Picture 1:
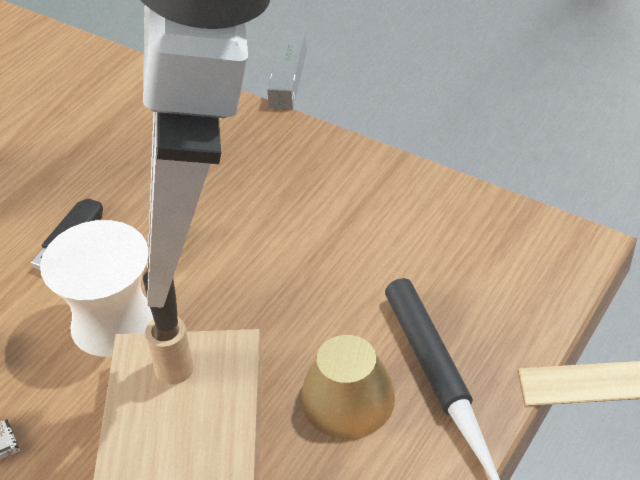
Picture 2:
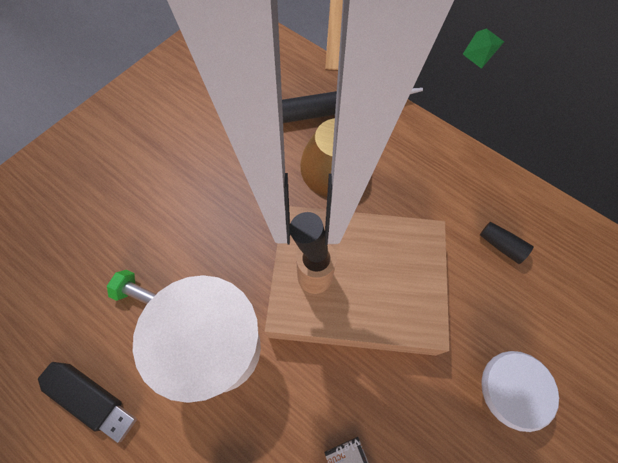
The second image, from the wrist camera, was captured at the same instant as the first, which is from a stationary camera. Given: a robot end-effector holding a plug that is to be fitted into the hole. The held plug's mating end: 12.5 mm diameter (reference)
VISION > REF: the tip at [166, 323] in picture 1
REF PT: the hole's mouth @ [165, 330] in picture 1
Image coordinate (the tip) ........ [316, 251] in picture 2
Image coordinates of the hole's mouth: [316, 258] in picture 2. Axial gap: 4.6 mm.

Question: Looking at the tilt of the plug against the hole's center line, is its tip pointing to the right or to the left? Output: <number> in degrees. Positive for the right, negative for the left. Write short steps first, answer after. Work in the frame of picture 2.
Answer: Tip at [316, 251]
20 mm back along its center line: [309, 234]
If it were straight, that would be at [318, 234]
The difference has a component of 9.0 px to the left
At about 2.5 px/mm, that's 9.0 / 2.5 = 3.6 mm
Its upper end leans asin(3.6 / 20) = 10° that way, so its tip points to the right
So: 10
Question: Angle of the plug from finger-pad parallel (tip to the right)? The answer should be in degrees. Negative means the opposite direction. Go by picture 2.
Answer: 10
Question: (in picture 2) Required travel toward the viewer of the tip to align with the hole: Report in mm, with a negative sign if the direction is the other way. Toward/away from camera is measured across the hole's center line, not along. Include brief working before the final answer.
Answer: Picture 2: tip at [316, 251], hole at [316, 258]
Picture 1: tip at [166, 323], hole at [165, 330]
Let g be the gap along the axis, d the offset away from picture 2's camera, and s the offset to the right in picture 2
s ≈ 0.0 mm
In picture 2 it looks 2.9 mm out along the axis: 0.33 g + 0.94 d = 2.9
In picture 1 it looks 2.7 mm out along the axis: 0.64 g - 0.19 d - 0.74 s = 2.7
Solving: g = 4.7 mm, d = 1.5 mm
So: 1.5
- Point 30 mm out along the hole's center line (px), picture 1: [154, 287]
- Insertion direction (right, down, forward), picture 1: [0.05, 0.69, 0.73]
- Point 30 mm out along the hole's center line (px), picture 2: [318, 232]
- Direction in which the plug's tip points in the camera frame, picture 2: [0.16, 0.39, 0.91]
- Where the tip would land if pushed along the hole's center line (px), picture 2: [316, 255]
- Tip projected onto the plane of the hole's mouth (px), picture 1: [168, 330]
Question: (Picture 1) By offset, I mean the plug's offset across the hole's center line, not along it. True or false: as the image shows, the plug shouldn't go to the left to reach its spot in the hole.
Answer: False
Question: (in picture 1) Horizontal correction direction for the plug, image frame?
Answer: left
